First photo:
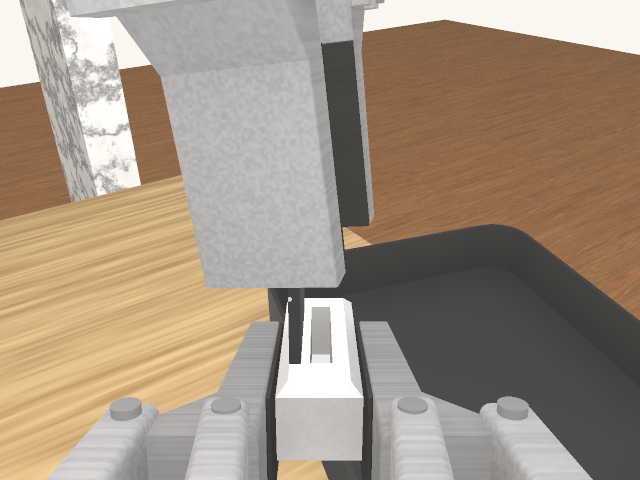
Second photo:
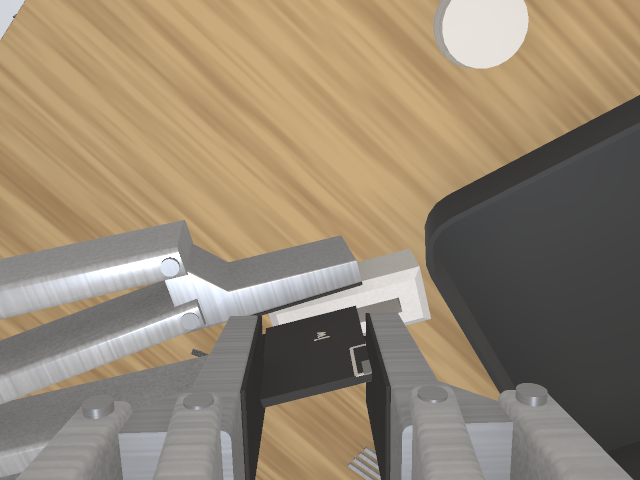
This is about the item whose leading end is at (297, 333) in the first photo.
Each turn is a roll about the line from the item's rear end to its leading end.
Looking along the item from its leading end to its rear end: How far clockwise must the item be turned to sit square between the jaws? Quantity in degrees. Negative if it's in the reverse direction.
-13
